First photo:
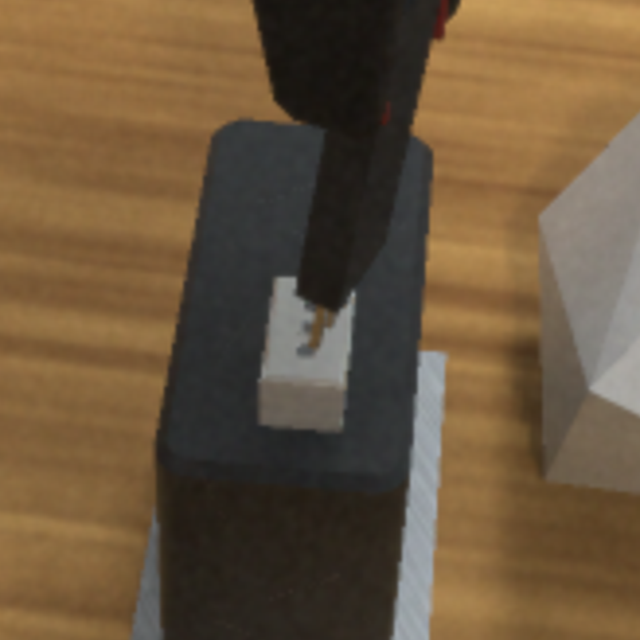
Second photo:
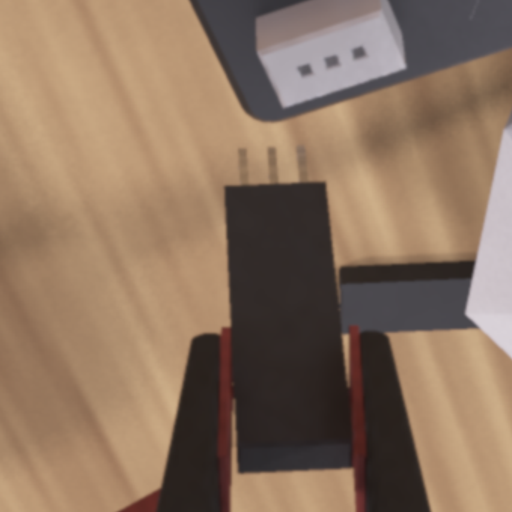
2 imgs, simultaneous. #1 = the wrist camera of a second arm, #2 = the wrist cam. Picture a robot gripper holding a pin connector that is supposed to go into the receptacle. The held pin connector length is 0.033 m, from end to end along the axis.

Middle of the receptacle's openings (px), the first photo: (309, 327)
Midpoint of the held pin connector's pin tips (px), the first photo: (328, 324)
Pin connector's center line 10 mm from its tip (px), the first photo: (348, 231)
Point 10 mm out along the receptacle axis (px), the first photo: (313, 237)
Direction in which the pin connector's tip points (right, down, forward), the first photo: [-0.14, 0.66, 0.74]
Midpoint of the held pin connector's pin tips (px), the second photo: (271, 150)
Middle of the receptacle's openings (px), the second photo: (331, 62)
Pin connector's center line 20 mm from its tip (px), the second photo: (284, 321)
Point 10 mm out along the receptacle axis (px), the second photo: (336, 128)
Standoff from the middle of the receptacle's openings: 7 mm
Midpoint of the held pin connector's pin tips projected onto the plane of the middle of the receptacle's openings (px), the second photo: (270, 100)
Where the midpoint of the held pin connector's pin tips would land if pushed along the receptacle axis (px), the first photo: (325, 389)

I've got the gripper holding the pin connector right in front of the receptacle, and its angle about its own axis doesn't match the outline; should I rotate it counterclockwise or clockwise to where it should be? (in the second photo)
Rotate it 20° counterclockwise.

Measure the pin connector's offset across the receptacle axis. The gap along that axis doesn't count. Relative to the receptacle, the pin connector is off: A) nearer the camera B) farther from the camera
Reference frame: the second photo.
B

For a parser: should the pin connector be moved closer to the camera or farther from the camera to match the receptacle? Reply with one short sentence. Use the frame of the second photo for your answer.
It should be moved closer to the camera.

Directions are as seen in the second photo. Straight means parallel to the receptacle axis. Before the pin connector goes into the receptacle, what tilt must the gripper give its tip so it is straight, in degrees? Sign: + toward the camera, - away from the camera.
-6°

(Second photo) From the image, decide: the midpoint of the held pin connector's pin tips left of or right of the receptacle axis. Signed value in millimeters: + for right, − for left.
-6

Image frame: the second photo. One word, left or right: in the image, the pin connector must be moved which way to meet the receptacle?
right

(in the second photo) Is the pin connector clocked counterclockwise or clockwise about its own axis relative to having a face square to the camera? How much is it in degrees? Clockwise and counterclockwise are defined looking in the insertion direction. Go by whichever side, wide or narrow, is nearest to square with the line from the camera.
2 degrees clockwise

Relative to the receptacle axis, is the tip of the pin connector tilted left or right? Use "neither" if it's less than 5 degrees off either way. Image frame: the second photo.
neither
